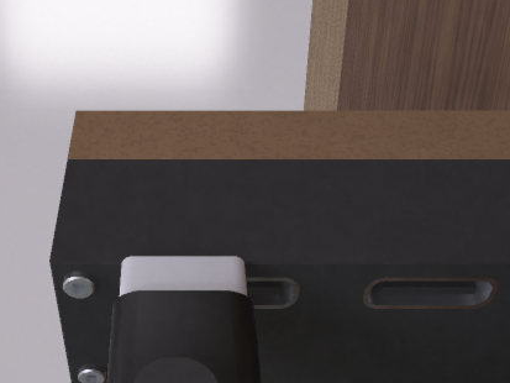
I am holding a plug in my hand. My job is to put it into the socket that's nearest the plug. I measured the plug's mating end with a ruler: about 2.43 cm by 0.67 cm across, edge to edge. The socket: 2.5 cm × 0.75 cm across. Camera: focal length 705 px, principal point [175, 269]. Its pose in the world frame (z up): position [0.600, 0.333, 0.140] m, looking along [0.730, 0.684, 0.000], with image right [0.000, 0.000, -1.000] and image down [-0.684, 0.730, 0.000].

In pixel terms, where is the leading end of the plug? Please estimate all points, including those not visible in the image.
[183, 266]
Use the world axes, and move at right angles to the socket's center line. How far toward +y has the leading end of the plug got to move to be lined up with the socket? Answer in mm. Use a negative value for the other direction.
8
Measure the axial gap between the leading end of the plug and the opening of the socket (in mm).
0
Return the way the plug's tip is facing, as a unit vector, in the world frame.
[1.00, -0.08, 0.00]
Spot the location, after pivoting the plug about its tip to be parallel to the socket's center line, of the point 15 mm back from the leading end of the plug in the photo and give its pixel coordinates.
[183, 324]
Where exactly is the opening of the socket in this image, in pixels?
[233, 293]
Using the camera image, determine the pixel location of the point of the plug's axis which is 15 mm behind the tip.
[183, 326]
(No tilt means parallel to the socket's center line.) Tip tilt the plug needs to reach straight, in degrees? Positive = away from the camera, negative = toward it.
+2°
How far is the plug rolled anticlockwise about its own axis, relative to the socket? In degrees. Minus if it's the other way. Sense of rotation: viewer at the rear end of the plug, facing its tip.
0
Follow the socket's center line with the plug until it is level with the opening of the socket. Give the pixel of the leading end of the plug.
[183, 265]
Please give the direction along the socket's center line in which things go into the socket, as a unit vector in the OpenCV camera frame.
[0.00, -0.71, 0.70]
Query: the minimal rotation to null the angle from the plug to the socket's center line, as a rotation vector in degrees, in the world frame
[0, 0, 2]
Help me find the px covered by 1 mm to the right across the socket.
4.8
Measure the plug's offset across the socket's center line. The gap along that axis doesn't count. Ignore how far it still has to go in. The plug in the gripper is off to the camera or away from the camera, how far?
To the camera, 9 mm.
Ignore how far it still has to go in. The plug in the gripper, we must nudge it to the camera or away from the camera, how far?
Away from the camera, 9 mm.
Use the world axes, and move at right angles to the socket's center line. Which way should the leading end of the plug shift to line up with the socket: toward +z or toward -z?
-z
